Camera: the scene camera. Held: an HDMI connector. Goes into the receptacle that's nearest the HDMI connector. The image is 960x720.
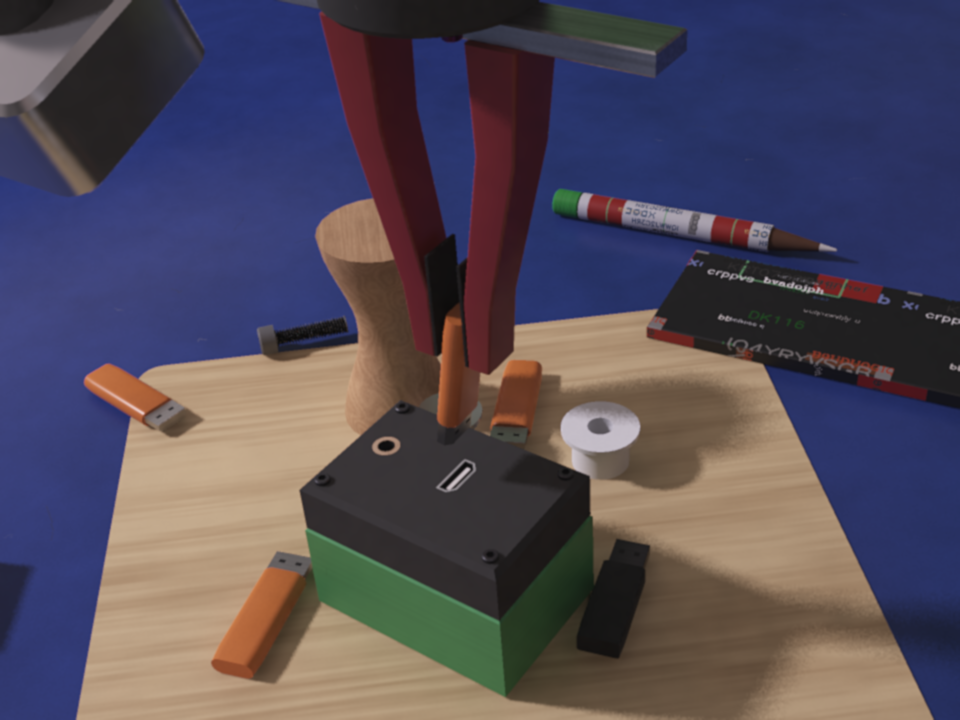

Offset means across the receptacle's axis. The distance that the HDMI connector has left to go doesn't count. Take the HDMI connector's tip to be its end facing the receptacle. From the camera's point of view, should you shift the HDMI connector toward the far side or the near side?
The near side
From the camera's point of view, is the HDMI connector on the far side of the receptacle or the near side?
The far side
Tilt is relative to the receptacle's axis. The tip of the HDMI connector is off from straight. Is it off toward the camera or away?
away
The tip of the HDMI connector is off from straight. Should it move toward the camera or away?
toward
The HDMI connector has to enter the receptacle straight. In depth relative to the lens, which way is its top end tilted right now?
Toward the lens
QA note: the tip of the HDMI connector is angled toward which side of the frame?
Left
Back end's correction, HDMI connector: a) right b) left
b
